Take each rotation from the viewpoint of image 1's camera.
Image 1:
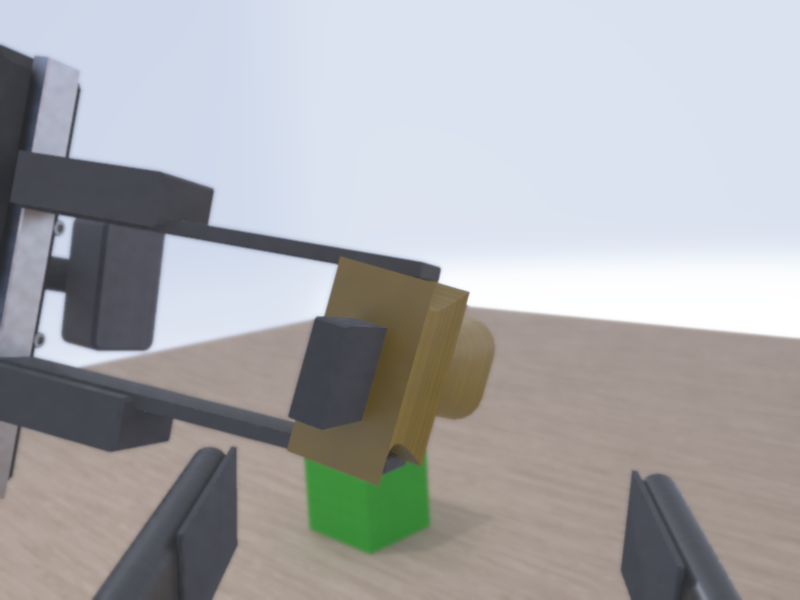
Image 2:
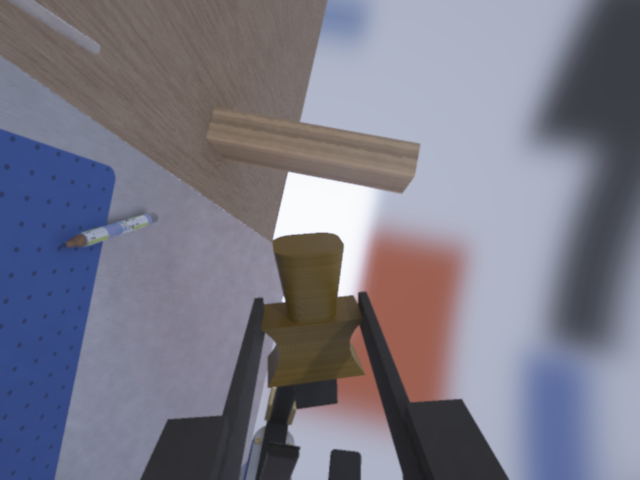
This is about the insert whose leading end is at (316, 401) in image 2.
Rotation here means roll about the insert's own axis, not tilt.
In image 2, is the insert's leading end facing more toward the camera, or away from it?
Away
